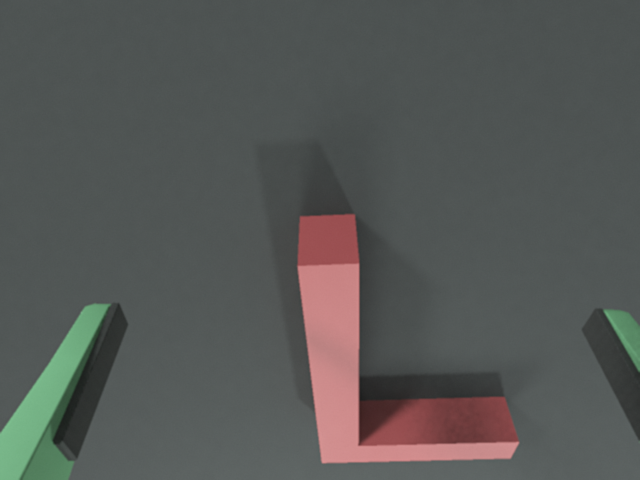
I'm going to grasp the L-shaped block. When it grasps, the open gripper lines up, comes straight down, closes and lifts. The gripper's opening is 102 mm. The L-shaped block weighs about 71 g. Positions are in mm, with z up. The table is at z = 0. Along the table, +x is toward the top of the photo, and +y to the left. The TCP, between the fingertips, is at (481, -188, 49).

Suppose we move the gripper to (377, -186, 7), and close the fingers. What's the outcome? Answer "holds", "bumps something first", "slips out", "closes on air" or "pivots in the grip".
holds

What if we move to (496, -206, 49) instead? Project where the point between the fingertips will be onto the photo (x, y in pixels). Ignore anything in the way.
(452, 266)

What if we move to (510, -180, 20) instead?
(321, 128)

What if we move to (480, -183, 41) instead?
(334, 289)
